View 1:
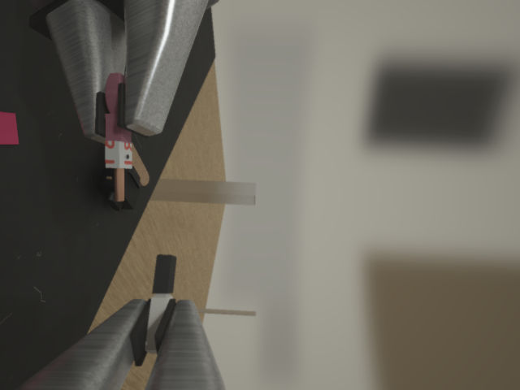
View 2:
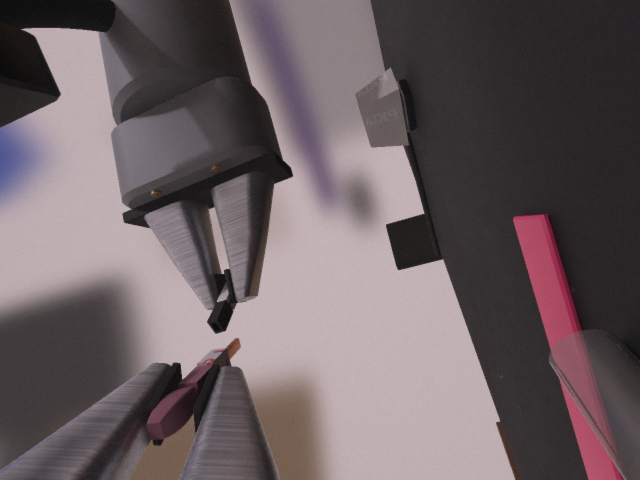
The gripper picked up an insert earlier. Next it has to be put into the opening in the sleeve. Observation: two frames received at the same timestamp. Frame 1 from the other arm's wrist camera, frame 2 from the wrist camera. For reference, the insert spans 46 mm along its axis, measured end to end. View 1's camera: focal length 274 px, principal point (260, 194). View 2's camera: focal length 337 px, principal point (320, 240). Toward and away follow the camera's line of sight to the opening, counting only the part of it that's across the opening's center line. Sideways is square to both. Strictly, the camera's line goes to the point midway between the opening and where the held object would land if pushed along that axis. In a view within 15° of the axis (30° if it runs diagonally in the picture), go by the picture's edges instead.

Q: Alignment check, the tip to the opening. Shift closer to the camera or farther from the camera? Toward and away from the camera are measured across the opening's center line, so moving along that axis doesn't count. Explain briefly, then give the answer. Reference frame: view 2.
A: View 2: tip at (237, 343), opening at (216, 327)
View 1: tip at (119, 201), opening at (167, 255)
Let g be the gap along the axis, d the offset away from view 2's camera, and s the offset to the right in view 2
s ≈ 10.1 mm
In view 2 it looks 2.6 mm out along the axis: 0.73 g + 0.68 d - 0.03 s = 2.6
In view 1 it looks 19.1 mm out along the axis: 1.0 g - 0.04 d - 0.07 s = 19.1
Solving: g = 19.2 mm, d = -16.3 mm
Answer: Farther
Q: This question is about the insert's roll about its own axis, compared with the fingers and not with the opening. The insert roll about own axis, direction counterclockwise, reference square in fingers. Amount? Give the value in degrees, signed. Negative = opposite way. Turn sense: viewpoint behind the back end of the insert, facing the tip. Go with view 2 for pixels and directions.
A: +16
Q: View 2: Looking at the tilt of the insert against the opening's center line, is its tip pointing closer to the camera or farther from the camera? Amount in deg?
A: Farther, 16°
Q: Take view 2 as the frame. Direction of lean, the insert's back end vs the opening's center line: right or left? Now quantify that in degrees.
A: Left, 15°
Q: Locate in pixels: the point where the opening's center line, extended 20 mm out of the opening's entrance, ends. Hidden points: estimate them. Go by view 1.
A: (173, 203)
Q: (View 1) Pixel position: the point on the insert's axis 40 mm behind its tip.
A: (118, 91)
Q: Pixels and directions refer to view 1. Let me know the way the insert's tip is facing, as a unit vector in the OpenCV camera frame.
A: [-0.03, 1.00, 0.07]
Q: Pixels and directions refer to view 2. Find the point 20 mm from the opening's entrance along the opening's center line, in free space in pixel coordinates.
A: (199, 364)
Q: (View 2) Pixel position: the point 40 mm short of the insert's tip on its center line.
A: (170, 415)
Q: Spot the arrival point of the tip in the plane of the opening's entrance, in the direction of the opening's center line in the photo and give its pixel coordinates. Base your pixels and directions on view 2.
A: (249, 308)
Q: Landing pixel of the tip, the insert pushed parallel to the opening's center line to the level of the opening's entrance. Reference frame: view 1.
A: (110, 253)
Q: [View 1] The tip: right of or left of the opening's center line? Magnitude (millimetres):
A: Left, 19.0 mm
